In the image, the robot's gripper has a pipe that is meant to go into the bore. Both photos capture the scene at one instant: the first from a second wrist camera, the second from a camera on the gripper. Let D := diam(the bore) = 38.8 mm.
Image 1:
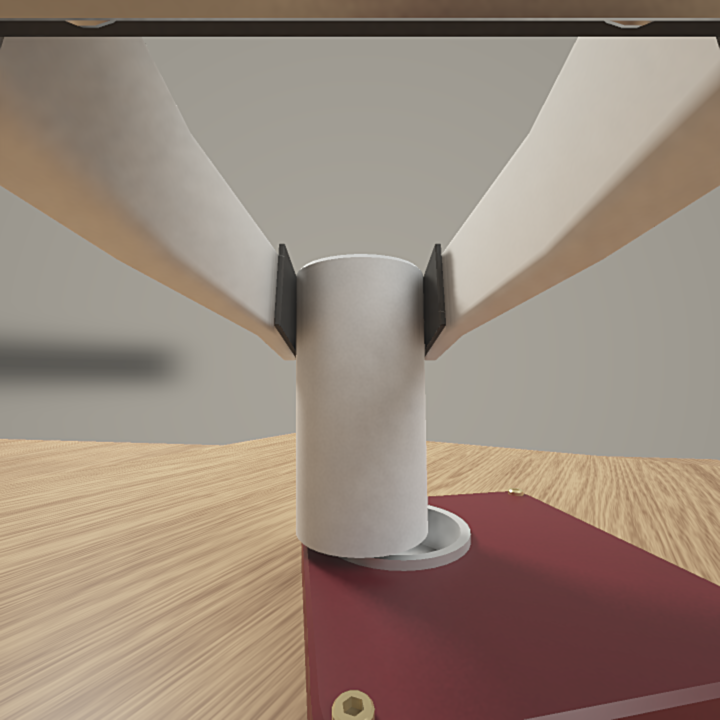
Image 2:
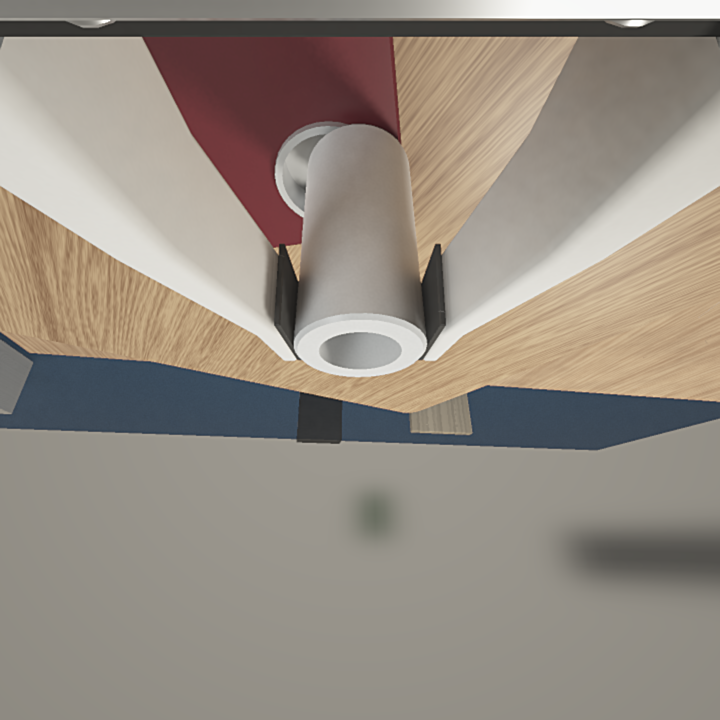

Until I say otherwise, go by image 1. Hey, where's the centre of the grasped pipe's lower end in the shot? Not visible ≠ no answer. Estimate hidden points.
[361, 526]

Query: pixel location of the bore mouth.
[395, 525]

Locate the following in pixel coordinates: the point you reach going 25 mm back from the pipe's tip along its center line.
[361, 440]

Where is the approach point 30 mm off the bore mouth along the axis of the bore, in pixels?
[393, 426]

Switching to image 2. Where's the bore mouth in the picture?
[332, 182]

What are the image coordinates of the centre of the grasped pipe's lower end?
[358, 175]

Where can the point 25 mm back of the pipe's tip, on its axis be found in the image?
[359, 224]

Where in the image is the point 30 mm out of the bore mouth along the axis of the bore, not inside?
[330, 240]

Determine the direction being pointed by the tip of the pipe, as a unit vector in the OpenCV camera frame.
[-0.01, -0.90, 0.43]

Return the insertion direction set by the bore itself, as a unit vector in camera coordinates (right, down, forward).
[-0.01, -0.90, 0.43]

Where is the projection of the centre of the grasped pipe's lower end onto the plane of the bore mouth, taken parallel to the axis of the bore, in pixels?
[358, 173]

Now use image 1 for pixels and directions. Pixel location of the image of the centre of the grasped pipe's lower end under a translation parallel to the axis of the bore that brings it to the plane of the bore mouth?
[361, 530]

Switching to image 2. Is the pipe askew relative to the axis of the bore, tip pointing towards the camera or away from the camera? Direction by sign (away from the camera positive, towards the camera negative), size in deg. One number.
0

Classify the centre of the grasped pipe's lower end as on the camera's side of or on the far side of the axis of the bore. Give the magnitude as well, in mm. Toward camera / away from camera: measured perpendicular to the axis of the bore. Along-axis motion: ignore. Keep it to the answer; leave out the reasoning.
5 mm to the camera's side

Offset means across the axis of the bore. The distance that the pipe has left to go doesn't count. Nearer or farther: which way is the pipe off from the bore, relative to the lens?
Nearer

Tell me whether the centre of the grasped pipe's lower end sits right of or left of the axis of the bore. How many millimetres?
10 mm right

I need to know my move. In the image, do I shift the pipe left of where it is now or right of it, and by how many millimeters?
Left of it, 10 mm

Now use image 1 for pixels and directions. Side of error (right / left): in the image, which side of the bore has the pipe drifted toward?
Left
